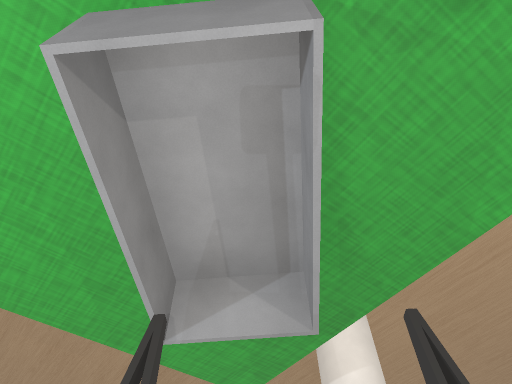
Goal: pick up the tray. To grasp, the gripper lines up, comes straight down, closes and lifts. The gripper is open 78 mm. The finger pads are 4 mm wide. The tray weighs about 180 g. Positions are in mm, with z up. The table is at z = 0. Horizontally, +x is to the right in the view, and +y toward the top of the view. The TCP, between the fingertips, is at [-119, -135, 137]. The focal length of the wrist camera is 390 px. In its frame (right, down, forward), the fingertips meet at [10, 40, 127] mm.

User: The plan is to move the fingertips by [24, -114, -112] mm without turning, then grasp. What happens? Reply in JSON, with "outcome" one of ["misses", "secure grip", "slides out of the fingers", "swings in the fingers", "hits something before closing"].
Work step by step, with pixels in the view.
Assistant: Open fingertips: [246, 282] and [352, 280]
Their height above the table: 25 mm
Way in: clear.
The fingers overlap it by 32 mm from their tips.
Width at the pads: 3 mm
Once gripped, the pads press on it head-on.
Weight: about 180 g
Center of mass: [221, 190], 100 mm horizontally from the middle of where it's gripped
The pads can hold that.
Answer: {"outcome": "secure grip"}

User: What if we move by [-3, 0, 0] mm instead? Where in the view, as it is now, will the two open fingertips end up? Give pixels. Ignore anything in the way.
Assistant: [156, 318] and [395, 313]

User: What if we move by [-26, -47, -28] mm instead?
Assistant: [133, 329] and [304, 325]
